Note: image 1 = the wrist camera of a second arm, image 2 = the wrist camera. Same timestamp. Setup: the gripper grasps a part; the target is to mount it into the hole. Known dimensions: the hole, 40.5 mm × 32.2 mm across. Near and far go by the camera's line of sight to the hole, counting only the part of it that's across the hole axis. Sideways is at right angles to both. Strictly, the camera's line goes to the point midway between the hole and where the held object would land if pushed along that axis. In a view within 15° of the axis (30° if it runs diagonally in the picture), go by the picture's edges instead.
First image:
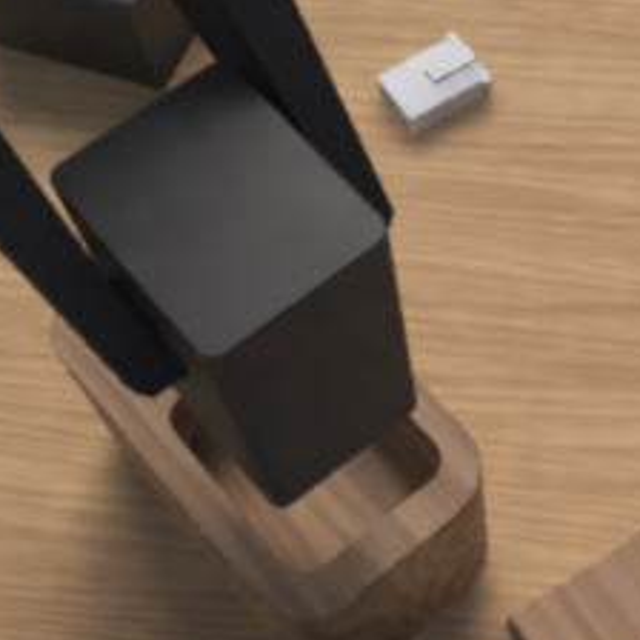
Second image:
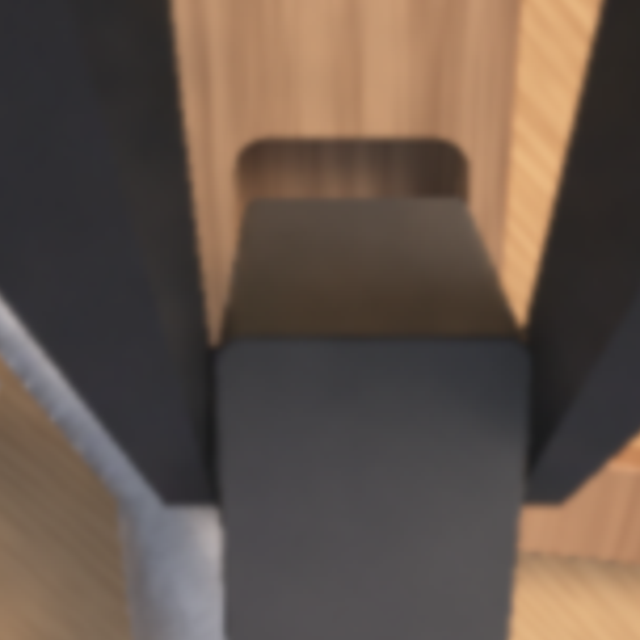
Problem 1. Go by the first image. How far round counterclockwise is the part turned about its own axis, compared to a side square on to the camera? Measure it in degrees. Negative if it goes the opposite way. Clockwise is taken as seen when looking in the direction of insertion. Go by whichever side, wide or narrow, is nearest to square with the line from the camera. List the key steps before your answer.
Across its leading end, its midline runs from (209, 432) to (352, 326)
Square to the camera, that would run from (196, 409) to (366, 348)
So it's rolled about 19° counterclockwise
Answer: 19
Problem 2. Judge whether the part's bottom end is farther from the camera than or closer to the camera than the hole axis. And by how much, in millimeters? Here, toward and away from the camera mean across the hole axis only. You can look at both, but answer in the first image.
0.0 mm
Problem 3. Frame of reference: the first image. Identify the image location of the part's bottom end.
(281, 378)
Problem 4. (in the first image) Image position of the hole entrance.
(303, 437)
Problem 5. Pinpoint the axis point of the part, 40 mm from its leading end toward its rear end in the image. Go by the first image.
(227, 234)
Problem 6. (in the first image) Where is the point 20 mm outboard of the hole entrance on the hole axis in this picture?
(283, 384)
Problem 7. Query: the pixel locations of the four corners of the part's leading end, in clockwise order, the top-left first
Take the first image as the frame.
(142, 353), (283, 253), (424, 404), (279, 515)
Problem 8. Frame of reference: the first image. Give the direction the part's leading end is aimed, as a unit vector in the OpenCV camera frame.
[0.04, 0.40, 0.91]
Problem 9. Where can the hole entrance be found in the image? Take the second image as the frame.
(349, 282)
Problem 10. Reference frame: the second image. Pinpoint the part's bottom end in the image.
(354, 338)
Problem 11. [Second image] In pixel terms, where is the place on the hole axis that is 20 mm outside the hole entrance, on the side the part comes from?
(354, 332)
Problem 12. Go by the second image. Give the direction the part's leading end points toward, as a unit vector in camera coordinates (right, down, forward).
[0.00, -0.45, 0.89]
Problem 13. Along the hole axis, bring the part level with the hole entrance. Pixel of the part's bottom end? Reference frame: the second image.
(349, 282)
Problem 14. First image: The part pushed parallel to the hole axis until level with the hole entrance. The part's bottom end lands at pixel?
(303, 437)
